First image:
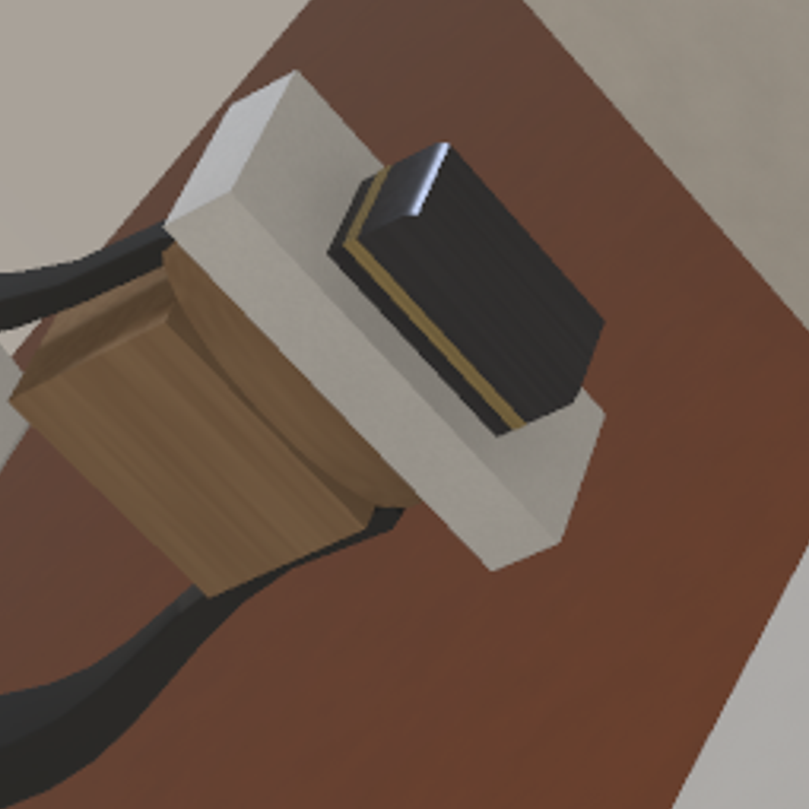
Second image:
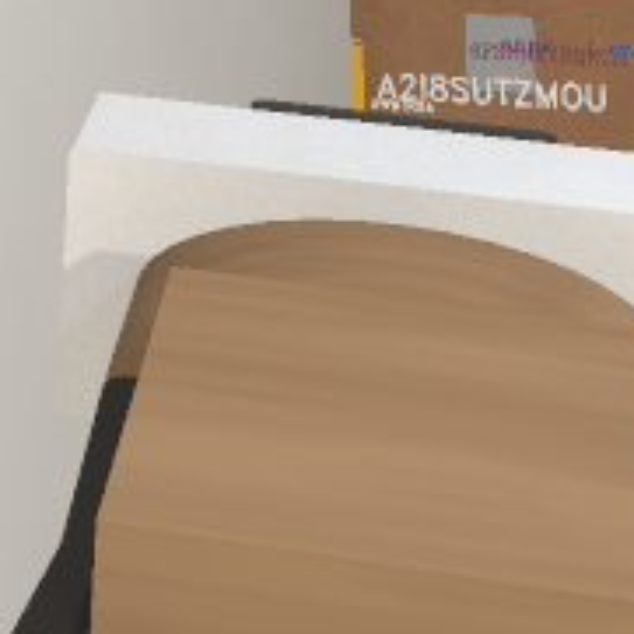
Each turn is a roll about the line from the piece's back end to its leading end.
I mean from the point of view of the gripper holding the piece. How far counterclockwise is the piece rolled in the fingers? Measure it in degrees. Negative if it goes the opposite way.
-5
